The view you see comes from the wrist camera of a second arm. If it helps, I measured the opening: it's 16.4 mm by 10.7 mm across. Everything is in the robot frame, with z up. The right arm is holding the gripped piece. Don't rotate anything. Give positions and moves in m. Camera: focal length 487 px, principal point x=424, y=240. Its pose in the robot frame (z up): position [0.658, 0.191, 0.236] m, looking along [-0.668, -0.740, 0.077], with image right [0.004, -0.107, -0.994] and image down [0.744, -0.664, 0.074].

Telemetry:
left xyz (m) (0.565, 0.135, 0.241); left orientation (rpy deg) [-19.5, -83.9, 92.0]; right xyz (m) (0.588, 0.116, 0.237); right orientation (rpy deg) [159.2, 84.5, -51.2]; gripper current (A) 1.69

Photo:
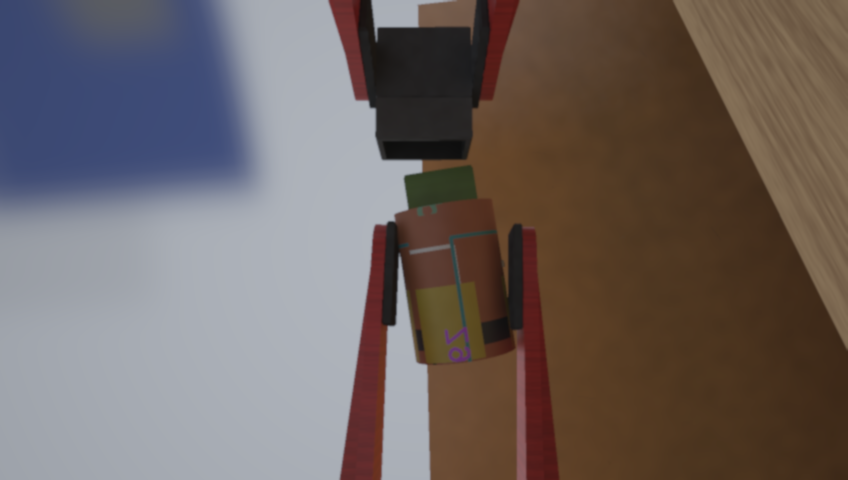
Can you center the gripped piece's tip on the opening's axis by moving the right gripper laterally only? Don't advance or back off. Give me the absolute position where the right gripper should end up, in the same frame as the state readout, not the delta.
(0.590, 0.120, 0.239)
